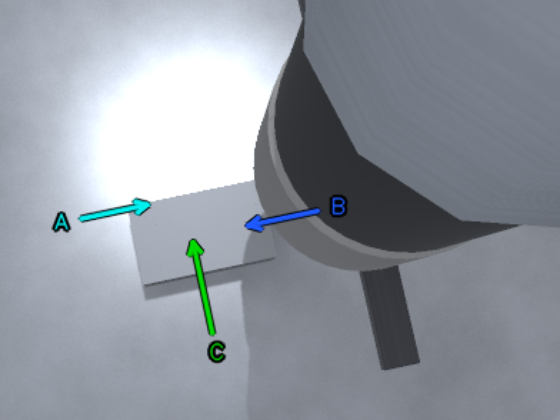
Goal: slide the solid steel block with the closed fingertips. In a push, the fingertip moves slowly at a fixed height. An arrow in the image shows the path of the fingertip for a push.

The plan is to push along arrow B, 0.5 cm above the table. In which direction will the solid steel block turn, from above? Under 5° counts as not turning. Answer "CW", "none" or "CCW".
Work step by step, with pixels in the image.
The push goes from [317, 210] to [248, 225].
In the image, it goes mostly left.
The center of mass is at [201, 234].
The push's line passes through the center of mass.
Pushing left, through the center of mass, slides it with almost no turn.
Answer: none
